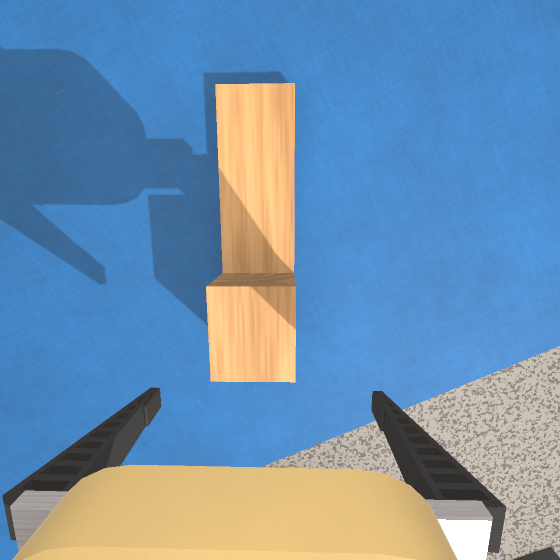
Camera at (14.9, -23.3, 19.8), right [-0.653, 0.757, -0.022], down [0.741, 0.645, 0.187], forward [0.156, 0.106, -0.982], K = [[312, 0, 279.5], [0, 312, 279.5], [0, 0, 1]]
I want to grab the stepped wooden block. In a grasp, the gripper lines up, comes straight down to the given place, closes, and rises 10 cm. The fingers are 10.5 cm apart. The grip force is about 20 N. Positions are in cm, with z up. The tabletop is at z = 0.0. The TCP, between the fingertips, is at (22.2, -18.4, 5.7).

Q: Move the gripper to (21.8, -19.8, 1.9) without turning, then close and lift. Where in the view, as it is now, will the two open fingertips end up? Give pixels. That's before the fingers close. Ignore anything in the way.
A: (170, 344) and (342, 346)

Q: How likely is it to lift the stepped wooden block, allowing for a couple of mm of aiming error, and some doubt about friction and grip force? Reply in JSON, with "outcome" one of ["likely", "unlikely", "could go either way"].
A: {"outcome": "likely"}

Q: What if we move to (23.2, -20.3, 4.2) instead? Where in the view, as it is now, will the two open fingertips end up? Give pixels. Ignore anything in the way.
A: (133, 373) and (326, 376)
